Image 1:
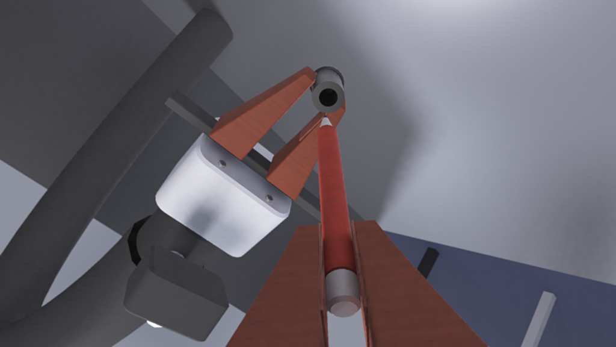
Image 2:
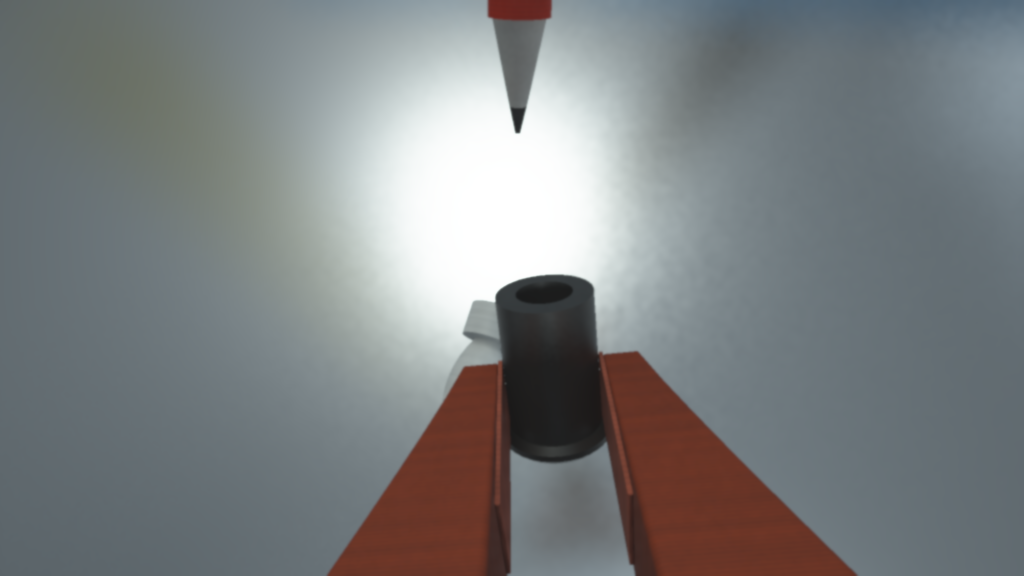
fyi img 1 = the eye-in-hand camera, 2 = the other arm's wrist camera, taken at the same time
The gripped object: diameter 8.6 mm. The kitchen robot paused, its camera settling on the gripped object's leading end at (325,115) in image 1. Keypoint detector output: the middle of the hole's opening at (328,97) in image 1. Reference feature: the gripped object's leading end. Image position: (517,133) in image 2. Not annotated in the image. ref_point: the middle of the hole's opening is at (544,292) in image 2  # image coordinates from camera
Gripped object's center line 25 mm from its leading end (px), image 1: (328,146)
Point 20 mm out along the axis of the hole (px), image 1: (329,110)
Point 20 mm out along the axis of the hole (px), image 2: (532,170)
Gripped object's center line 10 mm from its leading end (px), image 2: (518,61)
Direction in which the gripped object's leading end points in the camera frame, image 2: [-0.01, 0.88, 0.48]
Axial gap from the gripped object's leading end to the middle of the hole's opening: 26.1 mm
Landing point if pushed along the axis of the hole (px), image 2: (534,297)
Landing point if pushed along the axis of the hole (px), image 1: (323,97)
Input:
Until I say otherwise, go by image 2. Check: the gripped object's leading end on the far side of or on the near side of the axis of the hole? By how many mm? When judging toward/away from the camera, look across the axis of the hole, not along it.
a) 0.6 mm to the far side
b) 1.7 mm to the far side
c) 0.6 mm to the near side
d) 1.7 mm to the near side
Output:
d
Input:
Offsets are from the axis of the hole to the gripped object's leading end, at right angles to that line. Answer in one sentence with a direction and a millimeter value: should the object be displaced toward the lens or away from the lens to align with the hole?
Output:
It should be displaced 1.7 mm away from the lens.
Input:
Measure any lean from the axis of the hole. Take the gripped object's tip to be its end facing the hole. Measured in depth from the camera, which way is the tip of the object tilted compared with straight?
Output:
Away from the camera
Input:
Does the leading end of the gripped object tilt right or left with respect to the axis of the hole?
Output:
Left
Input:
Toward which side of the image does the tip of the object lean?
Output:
Left
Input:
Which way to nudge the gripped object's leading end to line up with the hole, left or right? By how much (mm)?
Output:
Right, 1.7 mm
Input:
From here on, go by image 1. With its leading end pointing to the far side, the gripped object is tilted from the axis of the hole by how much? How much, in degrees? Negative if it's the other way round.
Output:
-9
